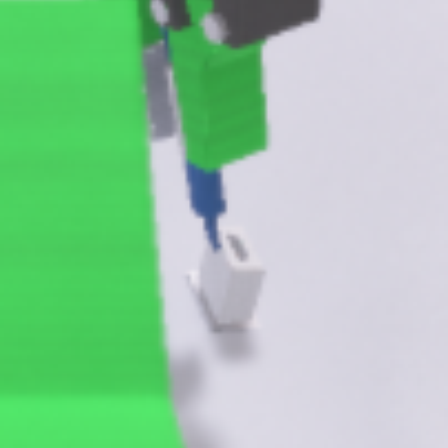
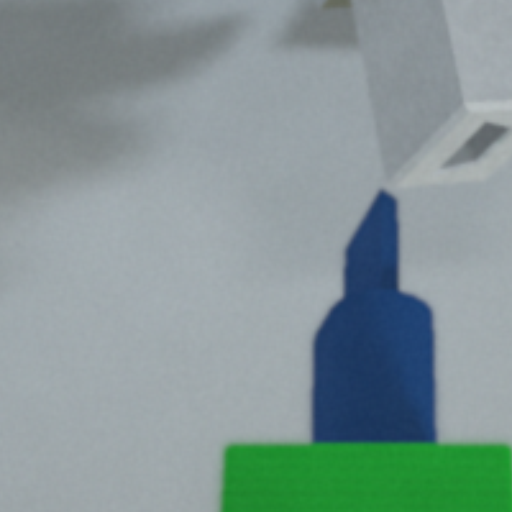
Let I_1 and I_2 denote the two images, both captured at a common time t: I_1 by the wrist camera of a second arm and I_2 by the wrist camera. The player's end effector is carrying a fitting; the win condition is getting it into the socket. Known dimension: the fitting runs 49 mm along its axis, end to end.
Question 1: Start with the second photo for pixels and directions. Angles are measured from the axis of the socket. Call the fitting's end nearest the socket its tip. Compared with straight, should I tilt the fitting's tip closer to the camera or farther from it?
Closer to the camera.

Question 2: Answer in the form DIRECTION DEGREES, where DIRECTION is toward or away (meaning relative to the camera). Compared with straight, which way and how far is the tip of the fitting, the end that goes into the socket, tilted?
away 20
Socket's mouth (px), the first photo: (238, 247)
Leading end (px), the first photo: (214, 244)
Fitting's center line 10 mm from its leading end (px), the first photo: (206, 195)
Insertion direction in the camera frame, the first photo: [-0.13, 0.86, 0.49]
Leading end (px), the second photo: (372, 220)
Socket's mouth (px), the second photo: (477, 148)
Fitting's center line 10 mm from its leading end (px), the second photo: (372, 369)
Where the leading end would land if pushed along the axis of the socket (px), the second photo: (363, 170)
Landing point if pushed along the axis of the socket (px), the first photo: (210, 256)

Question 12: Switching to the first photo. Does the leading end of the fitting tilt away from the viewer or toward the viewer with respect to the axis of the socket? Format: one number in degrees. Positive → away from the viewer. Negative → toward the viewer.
-7

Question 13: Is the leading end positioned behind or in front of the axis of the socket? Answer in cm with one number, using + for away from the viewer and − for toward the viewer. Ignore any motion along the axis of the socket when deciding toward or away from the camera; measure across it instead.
-0.5

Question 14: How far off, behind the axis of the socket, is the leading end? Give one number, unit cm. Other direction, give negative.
-0.5
